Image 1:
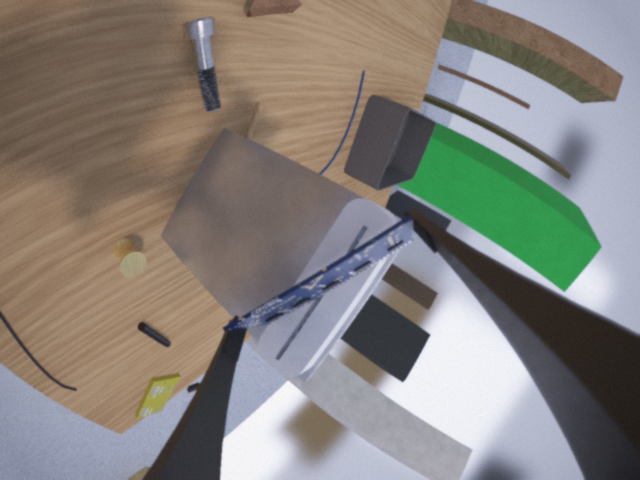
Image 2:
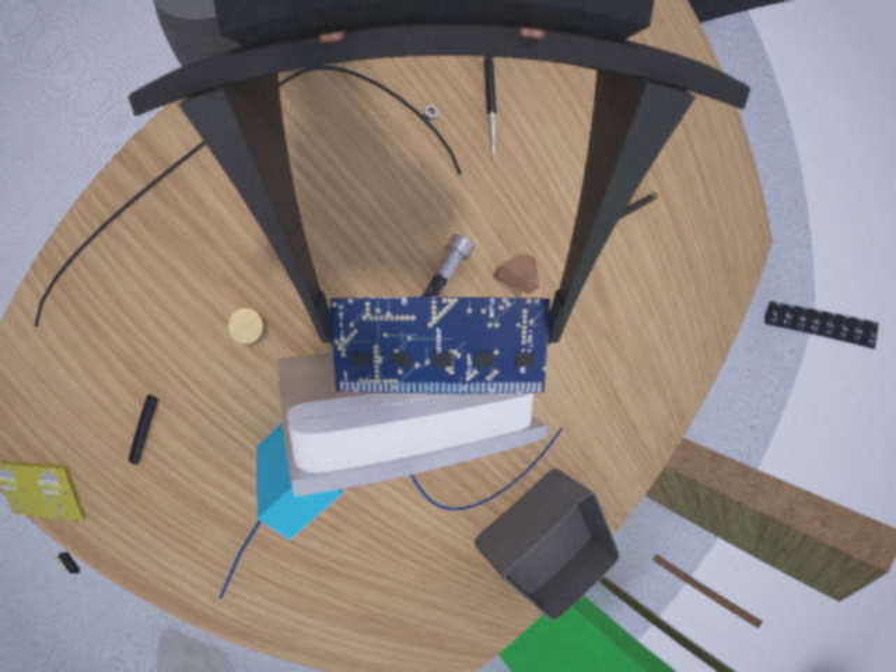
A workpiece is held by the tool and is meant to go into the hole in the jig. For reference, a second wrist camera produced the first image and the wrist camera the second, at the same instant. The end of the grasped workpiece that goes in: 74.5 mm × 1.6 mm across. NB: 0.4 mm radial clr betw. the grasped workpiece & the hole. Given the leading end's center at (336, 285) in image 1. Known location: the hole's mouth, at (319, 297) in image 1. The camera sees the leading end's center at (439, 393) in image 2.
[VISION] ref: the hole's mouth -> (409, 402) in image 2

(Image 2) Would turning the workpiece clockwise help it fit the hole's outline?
No.
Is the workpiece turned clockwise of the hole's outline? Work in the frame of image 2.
Yes.
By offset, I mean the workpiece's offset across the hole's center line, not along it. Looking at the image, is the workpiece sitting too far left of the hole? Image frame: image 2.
No
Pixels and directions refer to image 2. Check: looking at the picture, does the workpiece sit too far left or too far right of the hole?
Too far right
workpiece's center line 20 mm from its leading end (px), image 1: (320, 283)
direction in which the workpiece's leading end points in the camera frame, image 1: [0.34, 0.19, 0.92]
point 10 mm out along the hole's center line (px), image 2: (408, 375)
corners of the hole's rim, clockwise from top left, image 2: (304, 416), (495, 386), (498, 388), (305, 418)
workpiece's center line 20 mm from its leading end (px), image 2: (439, 337)
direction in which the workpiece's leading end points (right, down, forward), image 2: [0.00, 0.98, 0.20]
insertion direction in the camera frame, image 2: [-0.01, 0.98, 0.21]
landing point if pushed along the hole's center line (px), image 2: (439, 402)
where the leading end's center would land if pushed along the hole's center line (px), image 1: (338, 285)
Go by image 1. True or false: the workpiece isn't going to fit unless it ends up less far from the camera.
False
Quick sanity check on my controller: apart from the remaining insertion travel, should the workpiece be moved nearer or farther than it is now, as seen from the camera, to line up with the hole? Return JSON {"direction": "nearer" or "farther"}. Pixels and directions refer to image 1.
{"direction": "farther"}
